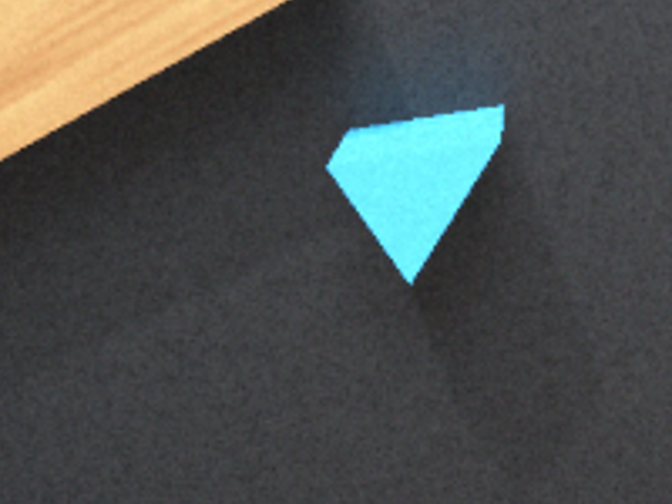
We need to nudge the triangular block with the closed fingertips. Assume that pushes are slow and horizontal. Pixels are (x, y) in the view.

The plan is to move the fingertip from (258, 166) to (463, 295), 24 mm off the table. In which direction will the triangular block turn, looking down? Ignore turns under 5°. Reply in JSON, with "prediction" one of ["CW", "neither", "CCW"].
{"prediction": "CCW"}

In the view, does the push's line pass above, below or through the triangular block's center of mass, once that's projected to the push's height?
Below it

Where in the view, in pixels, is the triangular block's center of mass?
(418, 177)

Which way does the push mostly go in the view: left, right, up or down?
right
